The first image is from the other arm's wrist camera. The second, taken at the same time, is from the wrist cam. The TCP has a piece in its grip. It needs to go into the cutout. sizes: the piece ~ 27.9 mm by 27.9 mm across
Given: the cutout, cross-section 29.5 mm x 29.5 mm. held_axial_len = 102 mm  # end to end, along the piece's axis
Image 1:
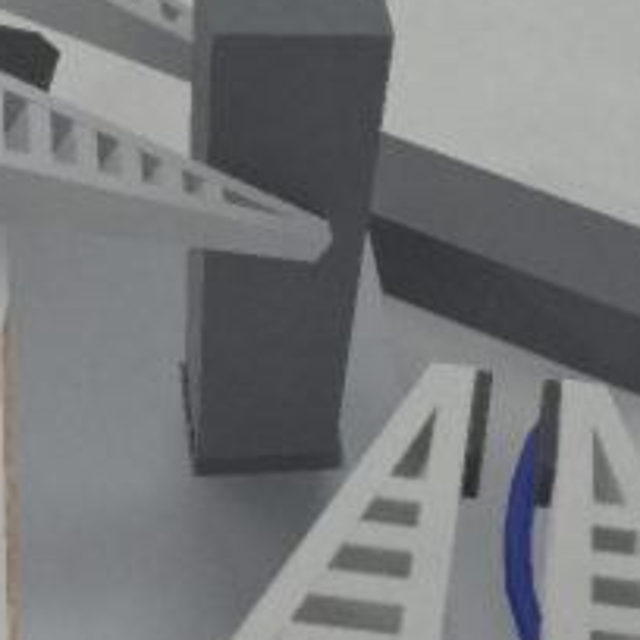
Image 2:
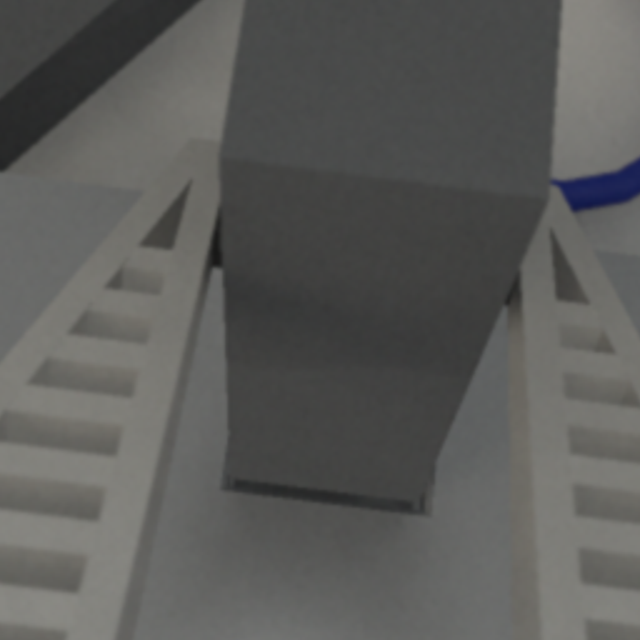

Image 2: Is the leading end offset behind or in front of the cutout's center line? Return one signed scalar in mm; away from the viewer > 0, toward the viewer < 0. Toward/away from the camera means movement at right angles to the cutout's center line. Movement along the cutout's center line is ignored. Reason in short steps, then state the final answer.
Image 2: leading end at (335, 400), cutout at (337, 402)
Image 1: leading end at (258, 403), cutout at (261, 414)
Let g be the gap along the axis, d the offset away from image 2's camera, and s the offset to the right in image 2
s ≈ -0.5 mm
In image 2 it looks 0.3 mm out along the axis: 0.31 g + 0.95 d = 0.3
In image 1 it looks 2.2 mm out along the axis: 0.64 g + 0.08 d - 0.76 s = 2.2
Solving: g = 2.9 mm, d = -0.6 mm
Final answer: -0.6
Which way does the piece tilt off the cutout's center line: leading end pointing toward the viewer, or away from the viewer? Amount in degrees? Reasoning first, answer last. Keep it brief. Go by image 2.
Leading end at (335, 400)
50 mm back along its center line: (358, 270)
If it were straight, that would be at (360, 270)
The difference has a component of 0.0 px away from the viewer
At about 7.7 px/mm, that's 0.0 / 7.7 = 0.0 mm
Its back end leans asin(0.0 / 50) = 0° that way
Final answer: 0°
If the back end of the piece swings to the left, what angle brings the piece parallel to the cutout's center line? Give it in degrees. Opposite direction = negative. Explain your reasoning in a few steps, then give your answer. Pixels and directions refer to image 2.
Leading end at (335, 400)
50 mm back along its center line: (358, 270)
If it were straight, that would be at (360, 270)
The difference has a component of 1.8 px to the left
At about 8.38 px/mm, that's 1.8 / 8.38 = 0.2 mm
Its back end leans asin(0.2 / 50) = 0° that way
Final answer: 0
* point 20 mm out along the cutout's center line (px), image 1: (266, 349)
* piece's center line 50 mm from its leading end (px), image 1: (273, 225)
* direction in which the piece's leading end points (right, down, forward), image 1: [-0.16, 0.61, 0.78]
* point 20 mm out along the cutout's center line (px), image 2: (346, 358)
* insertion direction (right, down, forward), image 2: [-0.06, 0.39, 0.92]
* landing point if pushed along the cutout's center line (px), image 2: (334, 406)
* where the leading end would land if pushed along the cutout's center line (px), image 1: (258, 412)
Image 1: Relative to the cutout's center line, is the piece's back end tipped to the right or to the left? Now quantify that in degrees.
0°
